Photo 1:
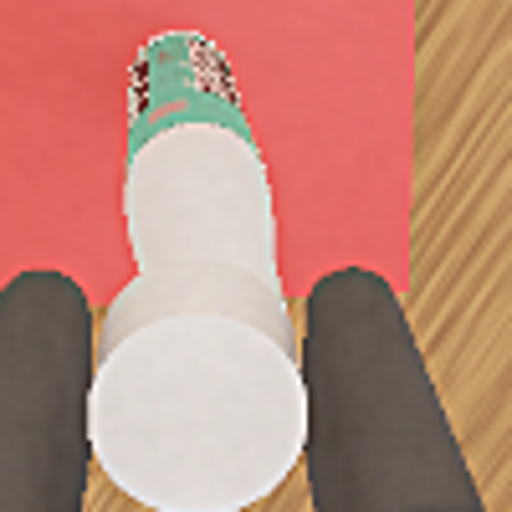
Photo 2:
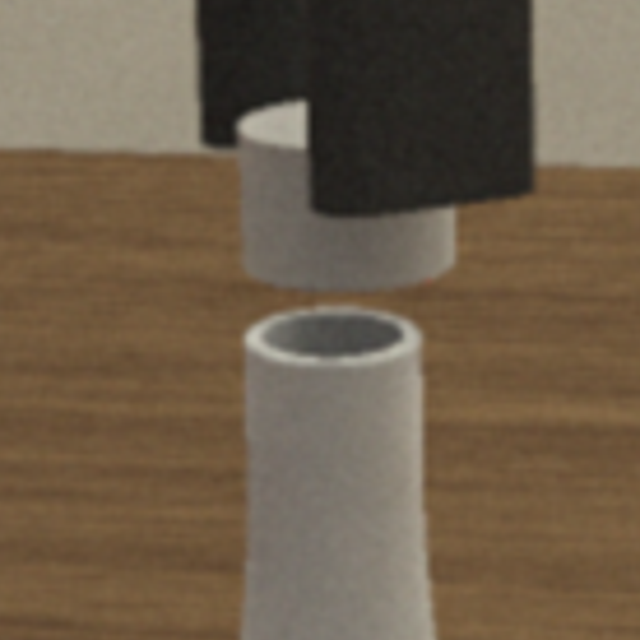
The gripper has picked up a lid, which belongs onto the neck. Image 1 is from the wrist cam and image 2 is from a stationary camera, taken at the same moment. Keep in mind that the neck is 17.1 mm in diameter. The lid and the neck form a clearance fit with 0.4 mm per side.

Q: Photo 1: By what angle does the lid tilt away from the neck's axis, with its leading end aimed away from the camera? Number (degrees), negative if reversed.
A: +1
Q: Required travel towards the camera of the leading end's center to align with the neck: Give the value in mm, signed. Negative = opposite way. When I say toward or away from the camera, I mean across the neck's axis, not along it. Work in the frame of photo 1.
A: -3
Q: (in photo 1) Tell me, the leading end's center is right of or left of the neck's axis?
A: Left
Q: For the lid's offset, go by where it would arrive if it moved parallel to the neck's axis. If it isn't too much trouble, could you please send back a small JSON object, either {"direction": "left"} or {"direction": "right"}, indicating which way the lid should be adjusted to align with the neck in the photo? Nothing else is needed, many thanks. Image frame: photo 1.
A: {"direction": "right"}
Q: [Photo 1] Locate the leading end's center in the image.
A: [197, 348]
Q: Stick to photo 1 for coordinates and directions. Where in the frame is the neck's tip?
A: [219, 348]
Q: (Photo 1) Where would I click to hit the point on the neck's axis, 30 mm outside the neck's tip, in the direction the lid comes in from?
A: [242, 504]
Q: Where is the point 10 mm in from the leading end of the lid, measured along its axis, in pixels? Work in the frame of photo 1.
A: [197, 394]
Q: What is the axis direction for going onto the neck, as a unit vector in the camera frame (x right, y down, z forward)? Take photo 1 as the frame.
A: [-0.05, -0.20, 0.98]
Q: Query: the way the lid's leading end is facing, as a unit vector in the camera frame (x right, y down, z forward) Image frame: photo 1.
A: [-0.01, -0.20, 0.98]
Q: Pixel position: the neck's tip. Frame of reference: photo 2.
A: [332, 335]
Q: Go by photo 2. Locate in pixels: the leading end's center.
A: [349, 265]
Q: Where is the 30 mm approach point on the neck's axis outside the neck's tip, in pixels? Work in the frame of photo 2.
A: [327, 38]
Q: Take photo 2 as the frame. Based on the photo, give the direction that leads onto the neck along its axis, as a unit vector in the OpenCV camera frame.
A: [0.01, 0.97, 0.24]
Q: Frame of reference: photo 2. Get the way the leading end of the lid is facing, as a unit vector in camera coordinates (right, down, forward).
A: [0.03, 0.98, 0.20]
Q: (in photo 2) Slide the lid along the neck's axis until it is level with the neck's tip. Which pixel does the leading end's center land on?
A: [350, 323]
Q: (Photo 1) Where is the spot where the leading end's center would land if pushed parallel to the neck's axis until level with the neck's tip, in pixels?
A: [194, 324]
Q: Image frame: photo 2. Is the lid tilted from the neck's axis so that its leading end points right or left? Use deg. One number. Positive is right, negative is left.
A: +1
